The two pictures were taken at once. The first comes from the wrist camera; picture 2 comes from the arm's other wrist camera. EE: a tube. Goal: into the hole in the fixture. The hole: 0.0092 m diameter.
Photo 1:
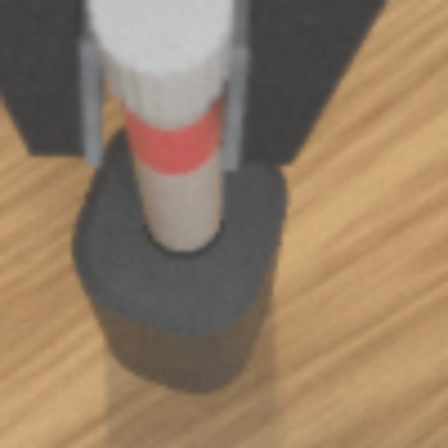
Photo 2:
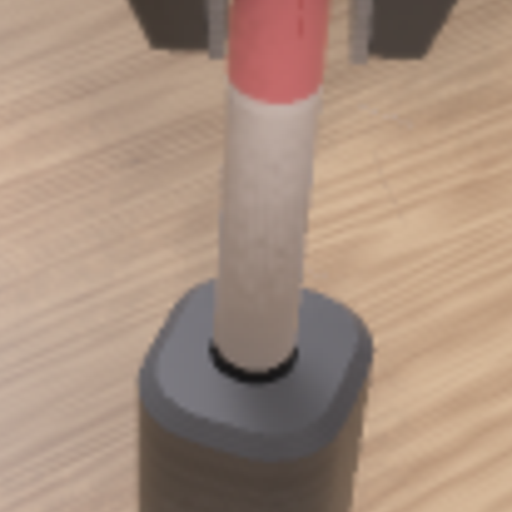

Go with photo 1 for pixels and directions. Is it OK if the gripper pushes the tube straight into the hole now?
Yes. It's lined up and straight, so push it straight in.
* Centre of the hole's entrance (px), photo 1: (183, 218)
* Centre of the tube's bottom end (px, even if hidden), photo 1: (183, 215)
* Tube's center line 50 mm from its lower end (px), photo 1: (169, 82)
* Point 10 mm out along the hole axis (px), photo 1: (181, 197)
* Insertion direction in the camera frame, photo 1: [0.01, 0.04, 1.00]
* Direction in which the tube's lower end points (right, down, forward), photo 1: [0.01, 0.04, 1.00]
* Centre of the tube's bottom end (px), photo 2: (254, 342)
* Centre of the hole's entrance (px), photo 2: (253, 351)
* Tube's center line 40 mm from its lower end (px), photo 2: (278, 31)
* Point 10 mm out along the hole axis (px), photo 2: (258, 284)
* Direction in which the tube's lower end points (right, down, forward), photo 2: [-0.09, 0.63, 0.77]
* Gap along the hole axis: 1 mm
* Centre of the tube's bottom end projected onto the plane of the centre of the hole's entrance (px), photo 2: (253, 351)
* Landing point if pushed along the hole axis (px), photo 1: (183, 218)
